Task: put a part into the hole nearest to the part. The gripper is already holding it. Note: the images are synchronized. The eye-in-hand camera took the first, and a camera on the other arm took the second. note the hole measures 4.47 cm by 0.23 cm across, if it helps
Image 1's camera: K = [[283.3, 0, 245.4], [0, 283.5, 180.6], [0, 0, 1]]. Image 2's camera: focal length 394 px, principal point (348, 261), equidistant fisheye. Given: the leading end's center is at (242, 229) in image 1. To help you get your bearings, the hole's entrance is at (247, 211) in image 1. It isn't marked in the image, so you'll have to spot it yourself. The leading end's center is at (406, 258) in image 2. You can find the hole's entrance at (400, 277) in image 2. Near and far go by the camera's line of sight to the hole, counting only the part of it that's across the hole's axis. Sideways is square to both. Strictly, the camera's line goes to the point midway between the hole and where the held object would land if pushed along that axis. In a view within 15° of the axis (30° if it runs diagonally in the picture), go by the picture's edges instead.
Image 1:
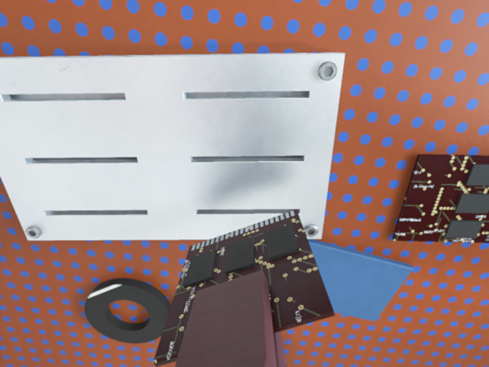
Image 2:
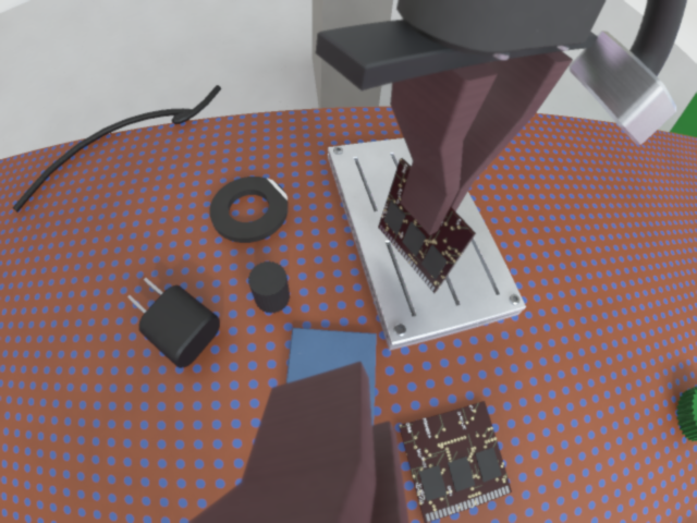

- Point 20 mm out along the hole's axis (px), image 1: (247, 240)
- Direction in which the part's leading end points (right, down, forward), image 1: [0.00, -0.37, 0.93]
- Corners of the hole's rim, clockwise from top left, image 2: (385, 241), (389, 241), (416, 315), (412, 316)
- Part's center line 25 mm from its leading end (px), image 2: (420, 228)
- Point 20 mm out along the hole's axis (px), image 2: (407, 256)
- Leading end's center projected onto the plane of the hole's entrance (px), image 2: (401, 273)
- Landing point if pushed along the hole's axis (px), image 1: (243, 209)

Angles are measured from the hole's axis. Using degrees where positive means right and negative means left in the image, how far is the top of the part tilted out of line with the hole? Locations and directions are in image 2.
4°

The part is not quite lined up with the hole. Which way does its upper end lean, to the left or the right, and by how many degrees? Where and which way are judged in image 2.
To the right, 4°

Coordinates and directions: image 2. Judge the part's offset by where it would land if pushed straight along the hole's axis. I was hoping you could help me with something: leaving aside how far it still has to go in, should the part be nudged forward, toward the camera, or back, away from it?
forward

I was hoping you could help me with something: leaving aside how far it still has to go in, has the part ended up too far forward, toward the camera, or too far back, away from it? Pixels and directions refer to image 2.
back

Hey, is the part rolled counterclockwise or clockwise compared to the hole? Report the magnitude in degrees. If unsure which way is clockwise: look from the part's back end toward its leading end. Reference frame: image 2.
Counterclockwise, 21°

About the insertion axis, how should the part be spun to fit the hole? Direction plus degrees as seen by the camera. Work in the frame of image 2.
CW 21°

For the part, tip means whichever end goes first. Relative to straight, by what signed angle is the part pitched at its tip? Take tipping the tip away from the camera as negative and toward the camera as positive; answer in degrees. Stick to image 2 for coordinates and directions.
+2°

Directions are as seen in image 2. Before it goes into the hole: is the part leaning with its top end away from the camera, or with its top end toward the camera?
away

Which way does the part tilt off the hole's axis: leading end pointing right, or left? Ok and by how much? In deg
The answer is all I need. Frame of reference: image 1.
0°

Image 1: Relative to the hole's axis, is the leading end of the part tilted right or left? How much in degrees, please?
0°

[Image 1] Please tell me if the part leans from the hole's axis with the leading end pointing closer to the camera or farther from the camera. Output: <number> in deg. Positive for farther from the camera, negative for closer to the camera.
4

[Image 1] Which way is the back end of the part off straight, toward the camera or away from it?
Toward the camera, by 4°.
